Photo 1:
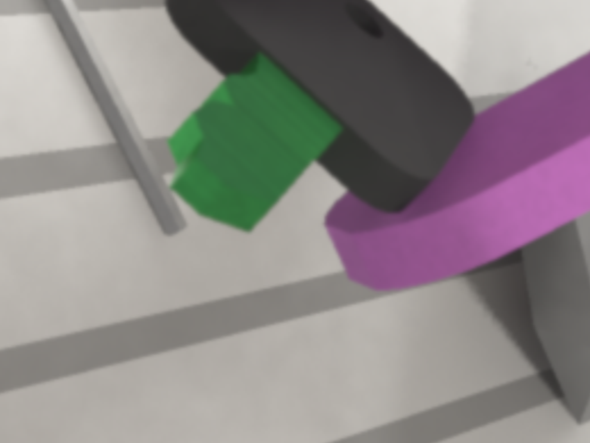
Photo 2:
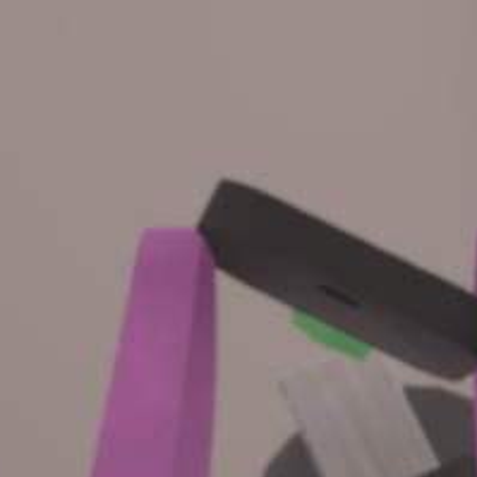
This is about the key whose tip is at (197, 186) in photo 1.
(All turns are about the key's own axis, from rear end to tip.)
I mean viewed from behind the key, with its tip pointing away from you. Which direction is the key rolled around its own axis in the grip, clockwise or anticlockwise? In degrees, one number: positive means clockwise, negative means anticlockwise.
26
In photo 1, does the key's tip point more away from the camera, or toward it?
toward
